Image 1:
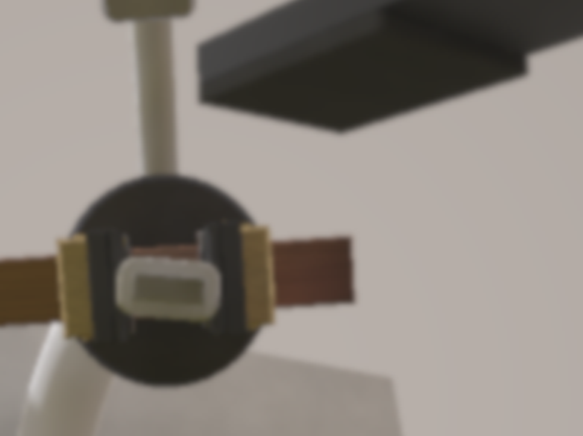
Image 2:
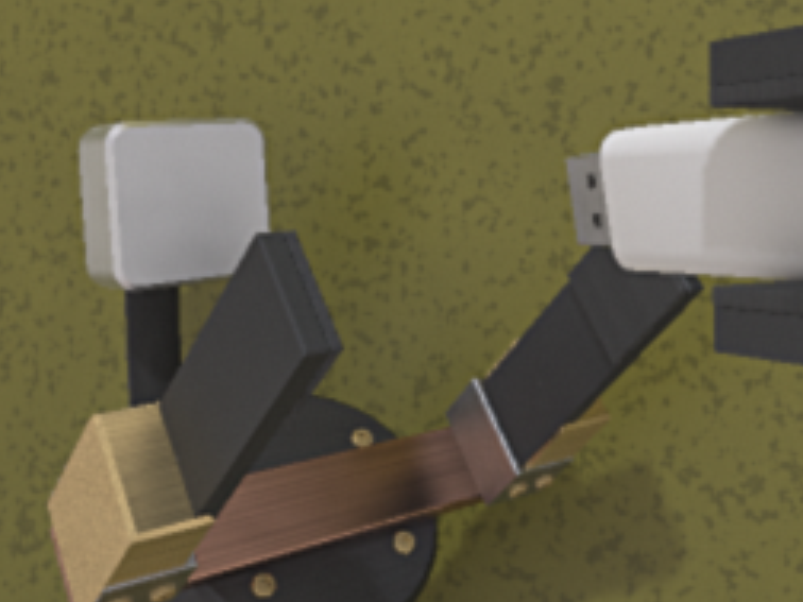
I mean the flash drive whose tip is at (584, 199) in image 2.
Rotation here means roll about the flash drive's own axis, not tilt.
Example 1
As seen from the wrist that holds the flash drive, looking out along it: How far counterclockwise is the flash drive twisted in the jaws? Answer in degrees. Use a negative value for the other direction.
+9

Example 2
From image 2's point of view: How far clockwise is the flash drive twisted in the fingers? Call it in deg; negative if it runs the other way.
-9
